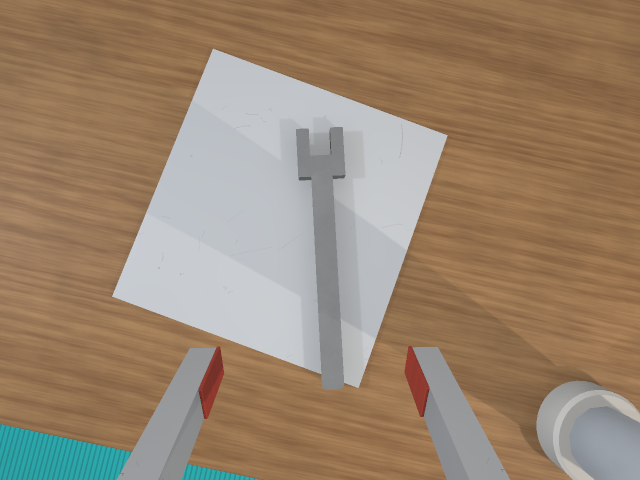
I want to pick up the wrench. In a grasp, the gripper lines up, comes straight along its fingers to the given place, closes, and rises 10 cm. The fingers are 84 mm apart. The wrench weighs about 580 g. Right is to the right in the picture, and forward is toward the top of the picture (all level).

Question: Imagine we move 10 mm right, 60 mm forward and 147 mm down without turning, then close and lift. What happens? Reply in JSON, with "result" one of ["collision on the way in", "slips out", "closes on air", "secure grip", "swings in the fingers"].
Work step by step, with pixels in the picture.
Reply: Open fingertips: [282, 242] and [368, 242]
Their height above the table: 9 mm
Way in: clear.
The fingers overlap it by 8 mm from their tips.
Width at the pads: 21 mm
Once gripped, the pads press on it head-on.
Weight: about 580 g
Center of mass: [325, 243]
The pads can hold that.
Answer: {"result": "secure grip"}

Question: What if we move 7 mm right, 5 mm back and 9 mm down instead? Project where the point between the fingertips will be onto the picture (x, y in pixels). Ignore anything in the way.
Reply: [329, 363]

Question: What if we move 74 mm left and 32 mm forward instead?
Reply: [154, 290]
